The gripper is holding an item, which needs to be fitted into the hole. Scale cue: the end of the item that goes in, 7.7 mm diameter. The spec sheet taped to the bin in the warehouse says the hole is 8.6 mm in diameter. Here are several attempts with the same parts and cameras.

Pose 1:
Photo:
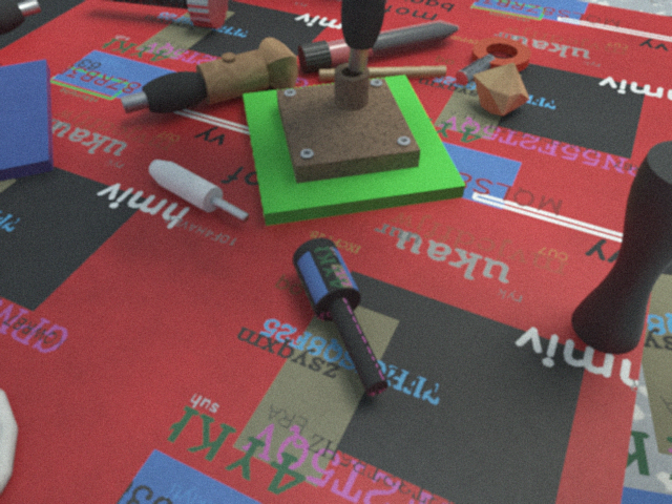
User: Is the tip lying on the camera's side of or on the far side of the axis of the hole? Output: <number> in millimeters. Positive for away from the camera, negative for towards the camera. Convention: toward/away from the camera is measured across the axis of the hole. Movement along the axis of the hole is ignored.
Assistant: +0.1

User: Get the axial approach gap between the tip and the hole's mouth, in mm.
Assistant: 1.6 mm

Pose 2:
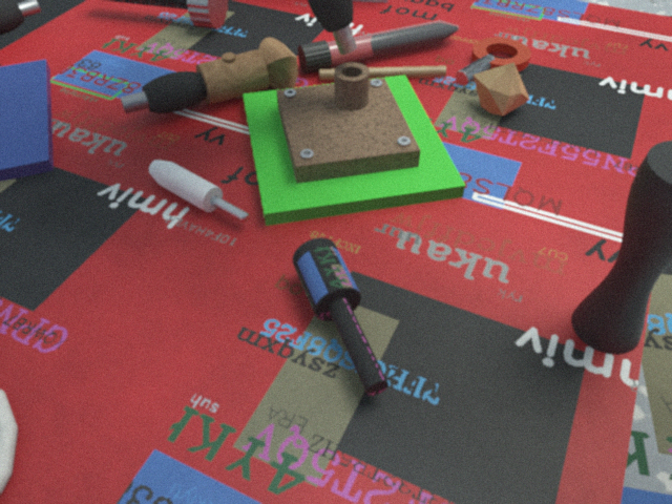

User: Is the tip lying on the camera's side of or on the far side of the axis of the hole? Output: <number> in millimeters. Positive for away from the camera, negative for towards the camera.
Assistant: +3.9

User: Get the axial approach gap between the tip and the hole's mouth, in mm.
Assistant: 7.5 mm

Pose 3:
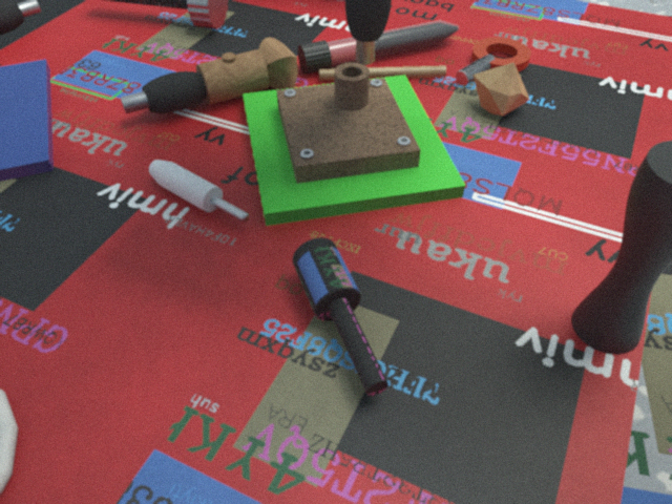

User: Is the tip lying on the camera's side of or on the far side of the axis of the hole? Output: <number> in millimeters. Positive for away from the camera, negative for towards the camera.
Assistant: -7.7

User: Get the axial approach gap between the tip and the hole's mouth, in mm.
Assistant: 9.5 mm

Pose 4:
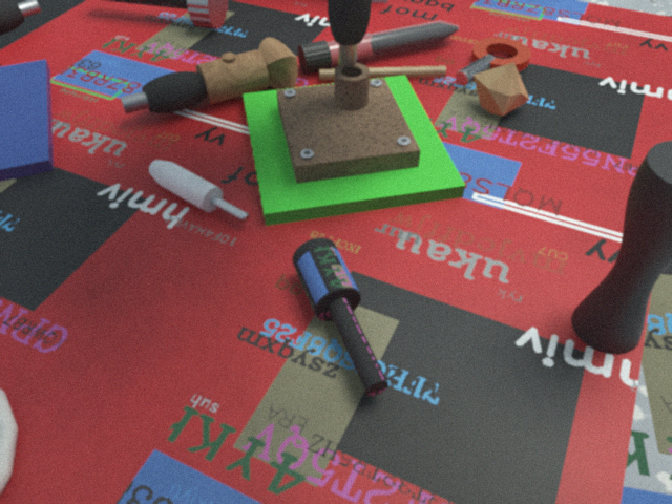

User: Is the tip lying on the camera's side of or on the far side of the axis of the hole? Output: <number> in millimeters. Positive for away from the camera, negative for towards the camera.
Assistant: +3.9

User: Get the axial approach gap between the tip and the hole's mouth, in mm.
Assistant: 1.7 mm

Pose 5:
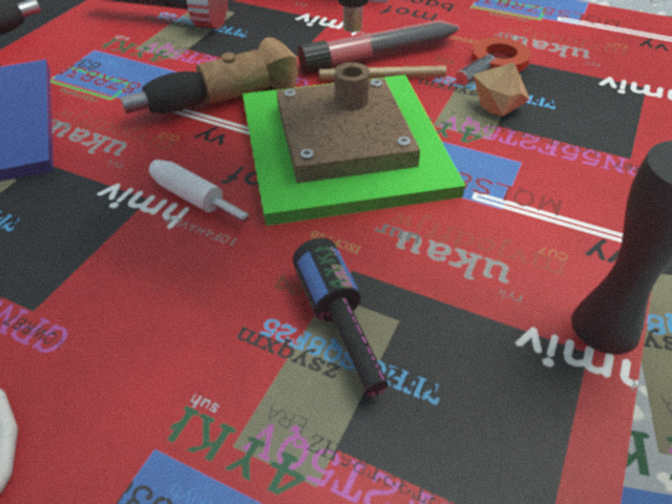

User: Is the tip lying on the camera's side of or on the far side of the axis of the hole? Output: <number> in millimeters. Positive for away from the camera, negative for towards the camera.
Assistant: 0.0

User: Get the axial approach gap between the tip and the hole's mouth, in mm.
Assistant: 19.0 mm

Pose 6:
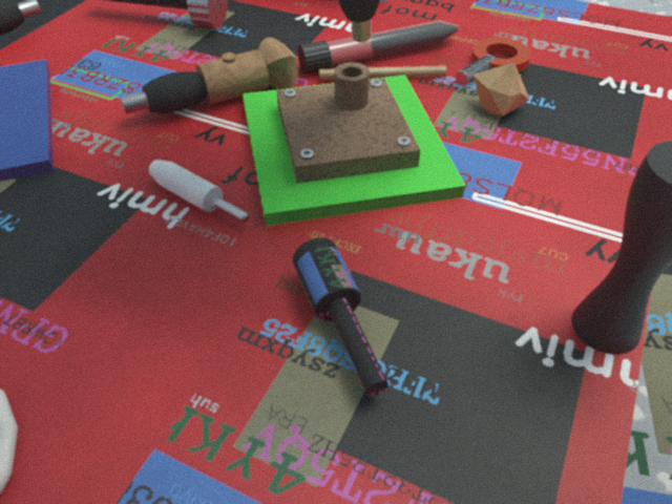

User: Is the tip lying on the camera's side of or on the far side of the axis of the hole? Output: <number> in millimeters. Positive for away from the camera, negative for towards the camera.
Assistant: -3.9

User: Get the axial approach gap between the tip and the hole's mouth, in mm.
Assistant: 17.4 mm

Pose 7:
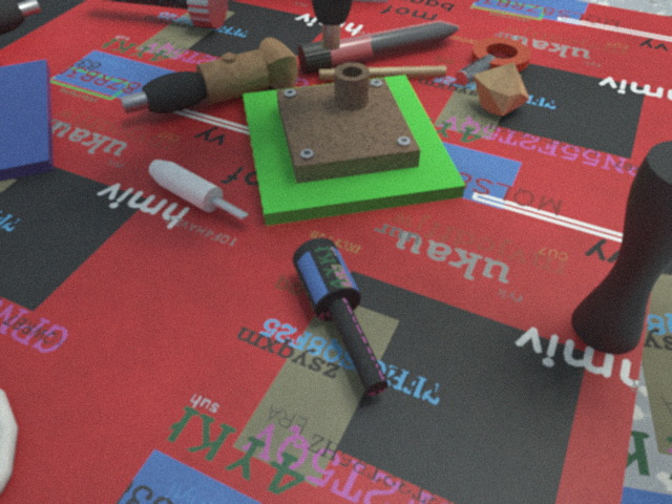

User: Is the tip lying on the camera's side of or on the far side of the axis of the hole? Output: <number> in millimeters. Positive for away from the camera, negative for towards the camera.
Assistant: +3.7

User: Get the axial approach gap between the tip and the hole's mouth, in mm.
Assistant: 9.3 mm

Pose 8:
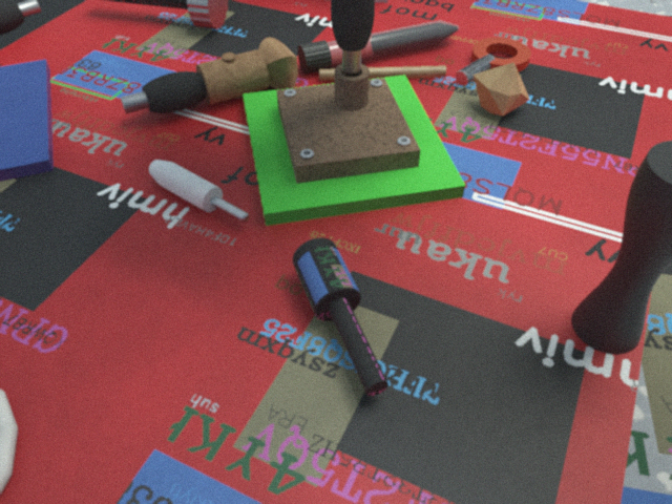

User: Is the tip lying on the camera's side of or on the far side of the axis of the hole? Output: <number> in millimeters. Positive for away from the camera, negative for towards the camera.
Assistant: -0.4

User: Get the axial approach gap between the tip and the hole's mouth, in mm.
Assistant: 1.5 mm
